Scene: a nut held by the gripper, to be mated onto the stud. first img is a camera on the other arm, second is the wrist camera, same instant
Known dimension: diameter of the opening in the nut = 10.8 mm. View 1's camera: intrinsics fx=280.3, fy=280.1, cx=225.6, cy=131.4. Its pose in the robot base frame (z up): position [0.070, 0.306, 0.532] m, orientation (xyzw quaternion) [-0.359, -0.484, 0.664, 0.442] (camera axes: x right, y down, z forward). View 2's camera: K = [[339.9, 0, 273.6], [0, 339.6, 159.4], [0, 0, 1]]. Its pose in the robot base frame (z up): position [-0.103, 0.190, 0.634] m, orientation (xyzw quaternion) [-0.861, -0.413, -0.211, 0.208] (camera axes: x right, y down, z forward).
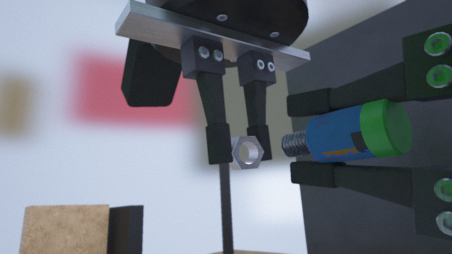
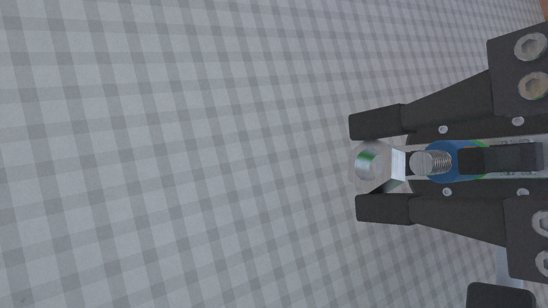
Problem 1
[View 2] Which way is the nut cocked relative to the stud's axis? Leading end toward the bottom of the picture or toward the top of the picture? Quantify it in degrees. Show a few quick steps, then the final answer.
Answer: Leading end at (383, 168)
10 mm back along its center line: (365, 163)
If it were straight, that would be at (364, 170)
The difference has a component of 6.0 px toward the top of the picture
At about 3.16 px/mm, that's 6.0 / 3.16 = 1.9 mm
Its back end leans asin(1.9 / 10) = 11° that way, so its leading end points toward the bottom of the picture
So: Down, 11°

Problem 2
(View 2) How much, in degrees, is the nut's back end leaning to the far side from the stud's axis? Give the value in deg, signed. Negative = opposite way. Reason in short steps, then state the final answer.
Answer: Leading end at (383, 168)
10 mm back along its center line: (365, 163)
If it were straight, that would be at (364, 170)
The difference has a component of 1.9 px to the near side
At about 2.58 px/mm, that's 1.9 / 2.58 = 0.7 mm
Its back end leans asin(0.7 / 10) = 4° that way, so its leading end points to the far side
So: -4

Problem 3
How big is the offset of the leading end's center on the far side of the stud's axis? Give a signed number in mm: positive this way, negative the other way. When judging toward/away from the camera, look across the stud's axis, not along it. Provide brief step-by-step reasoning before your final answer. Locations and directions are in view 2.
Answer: View 2: leading end at (383, 168), stud at (420, 163)
View 1: leading end at (248, 152), stud at (287, 145)
Let g be the gap along the axis, d the offset away from view 2's camera, and s the offset downward in view 2
s ≈ 0.8 mm
In view 2 it looks 11.6 mm out along the axis: 0.5 g + 0.87 d = 11.6
In view 1 it looks 18.7 mm out along the axis: 0.77 g + 0.07 d + 0.64 s = 18.7
Solving: g = 23.6 mm, d = -0.3 mm
So: -0.3
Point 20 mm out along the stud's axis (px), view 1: (255, 152)
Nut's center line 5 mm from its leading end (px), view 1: (243, 153)
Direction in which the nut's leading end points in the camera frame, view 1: [0.44, -0.12, -0.89]
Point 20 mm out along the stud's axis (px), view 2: (389, 165)
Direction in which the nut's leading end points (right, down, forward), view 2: [0.75, 0.16, 0.64]
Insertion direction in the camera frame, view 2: [0.80, -0.03, 0.60]
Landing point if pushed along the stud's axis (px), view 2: (421, 165)
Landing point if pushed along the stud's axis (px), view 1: (286, 145)
